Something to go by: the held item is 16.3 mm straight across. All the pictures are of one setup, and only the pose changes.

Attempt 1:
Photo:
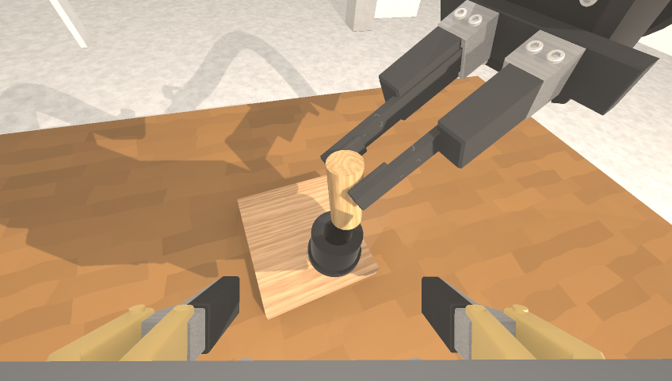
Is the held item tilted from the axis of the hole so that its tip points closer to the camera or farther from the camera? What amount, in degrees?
closer, 2°
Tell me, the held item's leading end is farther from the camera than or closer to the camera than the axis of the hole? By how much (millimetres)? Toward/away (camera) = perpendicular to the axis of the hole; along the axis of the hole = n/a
farther, 3 mm
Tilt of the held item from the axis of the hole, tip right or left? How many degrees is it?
right, 8°
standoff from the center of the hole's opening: 12 mm

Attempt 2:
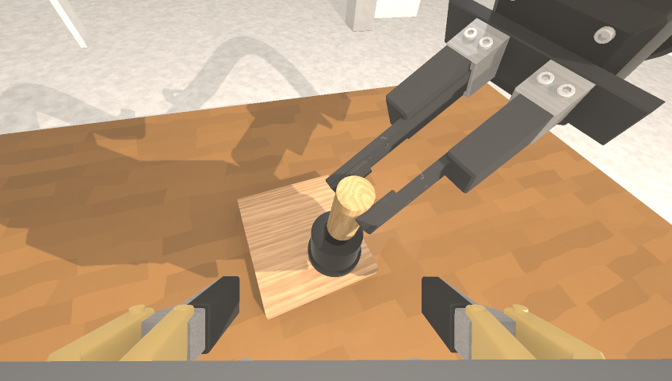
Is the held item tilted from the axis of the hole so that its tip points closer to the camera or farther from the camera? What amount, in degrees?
farther, 10°
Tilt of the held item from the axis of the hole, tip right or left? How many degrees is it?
left, 4°
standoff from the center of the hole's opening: 7 mm

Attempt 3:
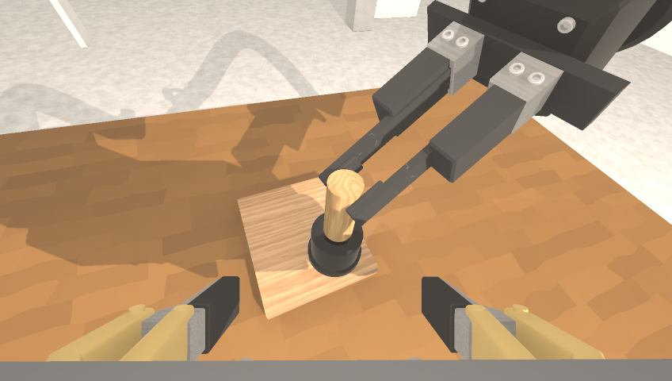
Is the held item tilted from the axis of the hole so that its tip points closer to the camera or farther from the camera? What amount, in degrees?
0°
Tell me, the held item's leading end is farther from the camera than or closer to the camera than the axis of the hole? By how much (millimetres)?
0 mm
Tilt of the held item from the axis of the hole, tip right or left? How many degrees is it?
0°
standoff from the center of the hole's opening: 4 mm

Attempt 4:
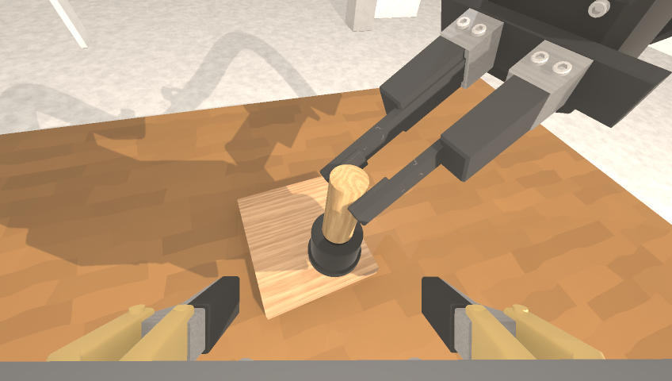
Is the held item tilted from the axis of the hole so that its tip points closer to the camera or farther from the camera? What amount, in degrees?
closer, 2°
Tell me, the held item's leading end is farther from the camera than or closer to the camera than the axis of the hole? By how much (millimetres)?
closer, 5 mm
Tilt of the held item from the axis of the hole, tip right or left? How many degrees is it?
left, 2°
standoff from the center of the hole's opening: 10 mm

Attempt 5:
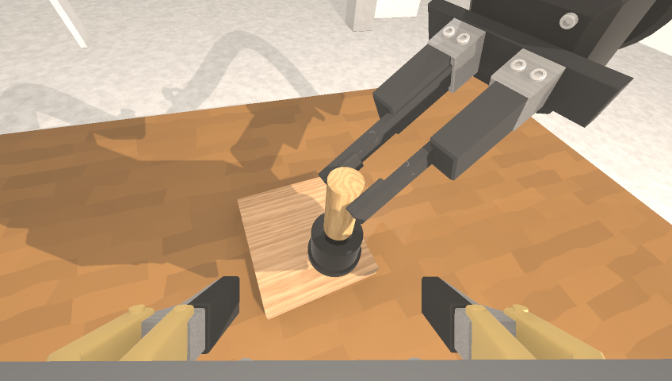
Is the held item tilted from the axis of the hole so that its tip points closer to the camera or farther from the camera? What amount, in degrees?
0°
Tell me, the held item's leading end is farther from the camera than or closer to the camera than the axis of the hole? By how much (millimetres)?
0 mm
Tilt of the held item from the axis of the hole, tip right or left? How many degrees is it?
0°
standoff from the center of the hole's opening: 5 mm

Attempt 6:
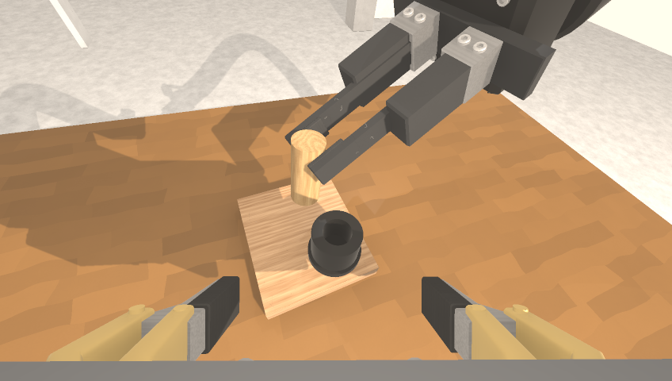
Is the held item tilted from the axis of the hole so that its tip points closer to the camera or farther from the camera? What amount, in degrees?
closer, 2°
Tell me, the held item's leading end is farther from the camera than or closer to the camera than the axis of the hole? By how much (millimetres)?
farther, 18 mm
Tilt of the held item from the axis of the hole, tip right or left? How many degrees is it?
left, 3°
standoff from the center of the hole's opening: 10 mm

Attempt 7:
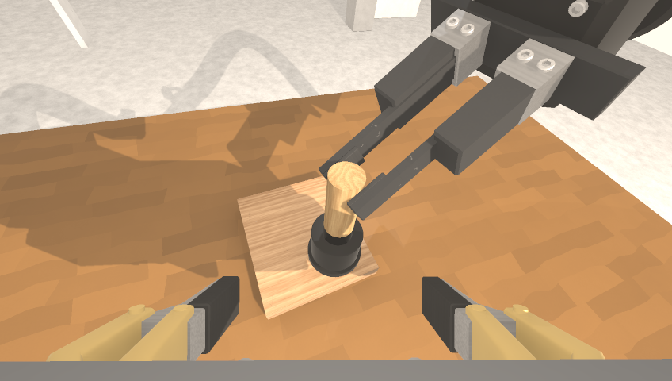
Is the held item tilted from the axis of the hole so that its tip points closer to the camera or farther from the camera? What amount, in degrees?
0°
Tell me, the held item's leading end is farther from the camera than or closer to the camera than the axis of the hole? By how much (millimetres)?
0 mm
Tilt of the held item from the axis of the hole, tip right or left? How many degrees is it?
0°
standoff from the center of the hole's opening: 9 mm

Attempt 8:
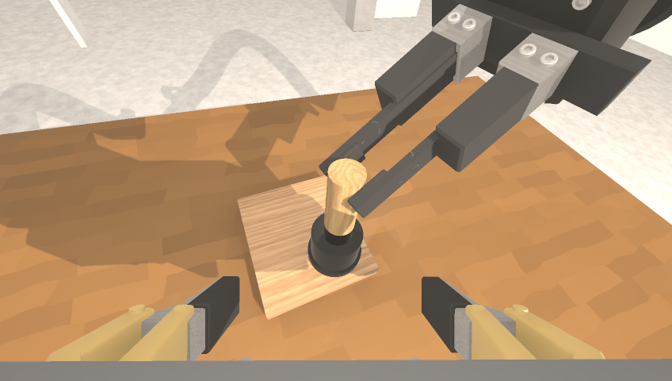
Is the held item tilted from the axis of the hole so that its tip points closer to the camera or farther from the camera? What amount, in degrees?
0°
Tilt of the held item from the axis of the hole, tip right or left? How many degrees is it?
0°
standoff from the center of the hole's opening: 10 mm
